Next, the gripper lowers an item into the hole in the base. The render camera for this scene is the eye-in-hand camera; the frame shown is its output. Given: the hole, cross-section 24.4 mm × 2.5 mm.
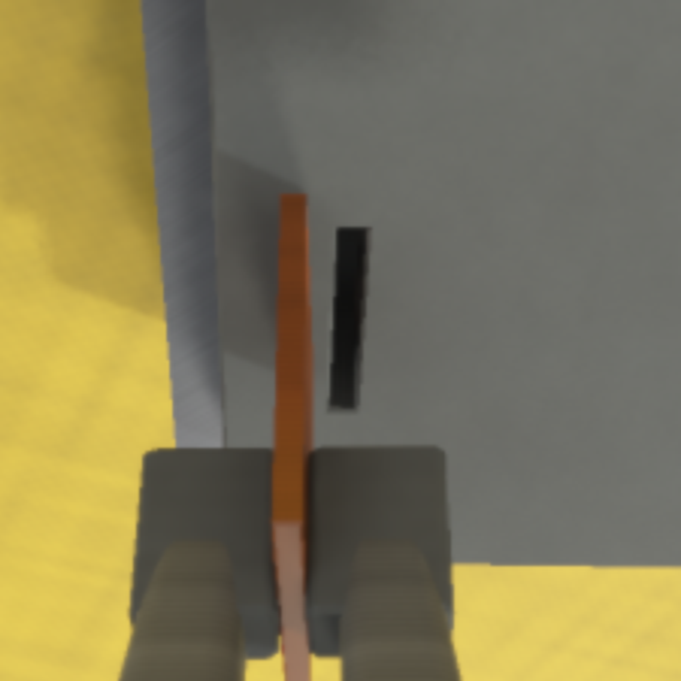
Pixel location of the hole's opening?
[346, 326]
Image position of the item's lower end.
[298, 291]
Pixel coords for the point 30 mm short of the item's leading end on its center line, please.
[293, 592]
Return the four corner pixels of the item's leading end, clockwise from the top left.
[280, 191], [306, 191], [313, 378], [291, 379]
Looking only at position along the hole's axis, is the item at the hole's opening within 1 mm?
Yes
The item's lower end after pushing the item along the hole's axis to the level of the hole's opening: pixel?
[298, 290]
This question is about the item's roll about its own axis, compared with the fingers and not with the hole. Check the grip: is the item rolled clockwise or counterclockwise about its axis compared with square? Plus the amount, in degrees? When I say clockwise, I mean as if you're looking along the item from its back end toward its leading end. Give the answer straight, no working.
0°
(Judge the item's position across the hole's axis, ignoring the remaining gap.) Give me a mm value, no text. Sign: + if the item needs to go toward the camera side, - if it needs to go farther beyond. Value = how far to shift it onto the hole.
-4.7
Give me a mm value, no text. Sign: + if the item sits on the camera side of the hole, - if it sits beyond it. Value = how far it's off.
4.7
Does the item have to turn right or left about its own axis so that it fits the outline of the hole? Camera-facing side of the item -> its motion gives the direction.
Right
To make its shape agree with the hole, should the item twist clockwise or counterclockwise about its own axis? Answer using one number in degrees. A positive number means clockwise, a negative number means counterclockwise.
+3
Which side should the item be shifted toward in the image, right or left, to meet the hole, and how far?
Right, 4.2 mm
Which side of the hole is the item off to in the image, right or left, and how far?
Left, 4.2 mm
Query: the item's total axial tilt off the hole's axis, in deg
0°
